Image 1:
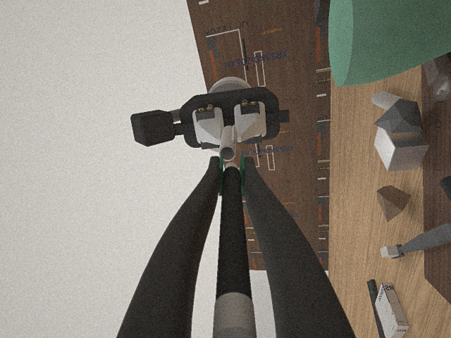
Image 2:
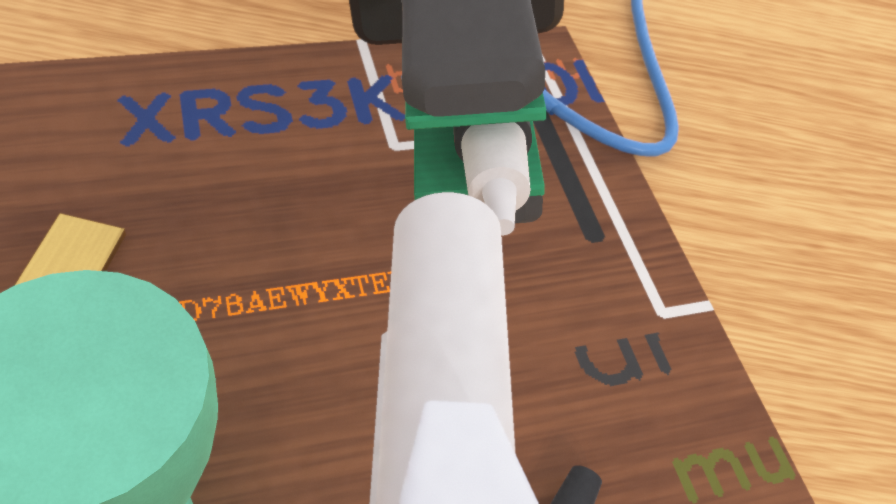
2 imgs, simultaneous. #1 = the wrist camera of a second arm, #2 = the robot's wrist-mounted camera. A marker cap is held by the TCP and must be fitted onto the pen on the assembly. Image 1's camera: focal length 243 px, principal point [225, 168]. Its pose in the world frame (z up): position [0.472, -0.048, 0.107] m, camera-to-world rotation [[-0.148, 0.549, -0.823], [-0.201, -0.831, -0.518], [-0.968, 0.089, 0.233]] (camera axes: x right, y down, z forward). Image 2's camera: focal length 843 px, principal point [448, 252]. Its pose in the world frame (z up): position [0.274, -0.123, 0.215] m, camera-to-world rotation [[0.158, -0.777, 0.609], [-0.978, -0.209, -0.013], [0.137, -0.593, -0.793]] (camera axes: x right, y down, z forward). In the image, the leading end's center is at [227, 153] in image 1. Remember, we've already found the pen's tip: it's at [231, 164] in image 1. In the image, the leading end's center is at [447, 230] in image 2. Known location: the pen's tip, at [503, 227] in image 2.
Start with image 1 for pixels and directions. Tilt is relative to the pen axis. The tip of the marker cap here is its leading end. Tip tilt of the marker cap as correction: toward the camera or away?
As correction, the tip should be tilted 2° toward the camera.
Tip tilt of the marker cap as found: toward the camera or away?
As found, the tip is tilted 2° away from the camera.
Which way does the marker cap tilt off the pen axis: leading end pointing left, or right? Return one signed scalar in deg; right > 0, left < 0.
-1
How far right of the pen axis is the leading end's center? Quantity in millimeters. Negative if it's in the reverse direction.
-2.6
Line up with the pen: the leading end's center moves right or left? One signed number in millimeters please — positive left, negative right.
-2.6
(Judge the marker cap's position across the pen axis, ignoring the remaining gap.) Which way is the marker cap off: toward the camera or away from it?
Toward the camera, 6.5 mm.
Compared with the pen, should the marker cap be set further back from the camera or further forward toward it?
Further back
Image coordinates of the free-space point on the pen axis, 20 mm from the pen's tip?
[231, 154]
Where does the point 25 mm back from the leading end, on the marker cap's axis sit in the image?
[228, 141]
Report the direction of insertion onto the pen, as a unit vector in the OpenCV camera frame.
[-0.01, 0.38, -0.92]
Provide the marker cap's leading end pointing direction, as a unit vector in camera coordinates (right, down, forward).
[-0.03, 0.41, -0.91]
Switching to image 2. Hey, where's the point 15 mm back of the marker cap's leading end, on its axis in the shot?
[447, 336]
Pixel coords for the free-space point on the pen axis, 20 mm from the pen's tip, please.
[519, 364]
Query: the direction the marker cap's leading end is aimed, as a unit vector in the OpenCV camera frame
[0.00, -0.71, 0.71]
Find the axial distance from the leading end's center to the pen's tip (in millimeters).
3.0
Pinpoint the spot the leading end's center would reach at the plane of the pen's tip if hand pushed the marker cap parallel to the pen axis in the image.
[446, 212]
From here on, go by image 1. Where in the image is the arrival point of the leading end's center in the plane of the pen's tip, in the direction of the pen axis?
[227, 154]
